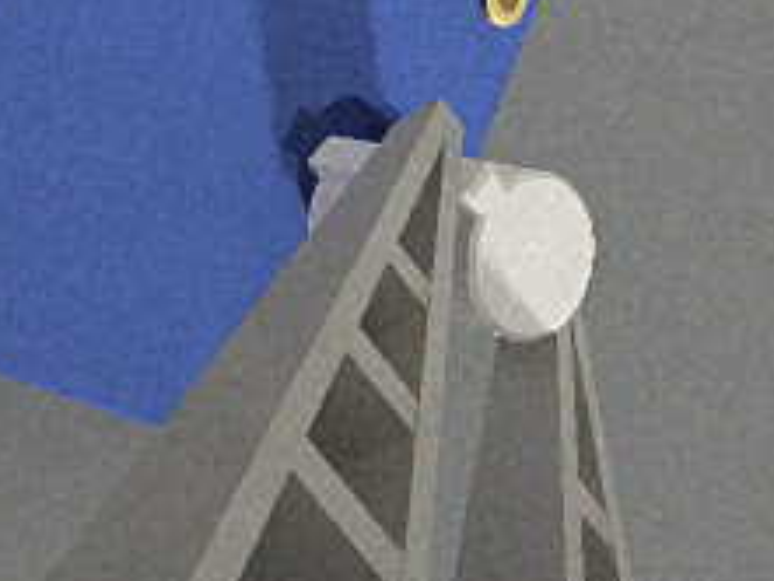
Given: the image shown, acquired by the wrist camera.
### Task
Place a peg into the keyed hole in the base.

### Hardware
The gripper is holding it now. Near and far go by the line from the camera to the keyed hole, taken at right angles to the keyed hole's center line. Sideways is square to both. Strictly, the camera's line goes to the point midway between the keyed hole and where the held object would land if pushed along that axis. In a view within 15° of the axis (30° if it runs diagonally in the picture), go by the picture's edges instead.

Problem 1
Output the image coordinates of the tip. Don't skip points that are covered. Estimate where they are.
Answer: (365, 211)

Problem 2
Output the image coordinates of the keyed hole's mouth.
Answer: (355, 161)

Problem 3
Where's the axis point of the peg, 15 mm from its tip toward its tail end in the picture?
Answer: (456, 235)

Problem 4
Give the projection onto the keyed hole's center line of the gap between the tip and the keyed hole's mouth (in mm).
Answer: 4.3

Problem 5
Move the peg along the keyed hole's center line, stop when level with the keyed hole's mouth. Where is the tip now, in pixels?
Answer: (338, 202)

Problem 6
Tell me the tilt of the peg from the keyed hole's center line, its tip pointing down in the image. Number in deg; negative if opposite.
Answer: 1.7

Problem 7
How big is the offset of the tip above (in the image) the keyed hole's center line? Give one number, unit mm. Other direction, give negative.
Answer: -3.7

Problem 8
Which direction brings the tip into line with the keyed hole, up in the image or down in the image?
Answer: up

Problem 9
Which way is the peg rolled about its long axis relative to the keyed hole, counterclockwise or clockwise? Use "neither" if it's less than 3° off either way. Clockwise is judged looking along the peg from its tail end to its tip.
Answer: clockwise

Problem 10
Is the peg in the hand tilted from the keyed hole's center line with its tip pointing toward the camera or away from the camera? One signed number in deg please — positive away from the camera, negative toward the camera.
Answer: 5.9

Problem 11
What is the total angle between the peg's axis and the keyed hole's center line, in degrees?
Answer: 6.1

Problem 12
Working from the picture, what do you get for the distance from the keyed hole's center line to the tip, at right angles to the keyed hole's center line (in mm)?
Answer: 3.7
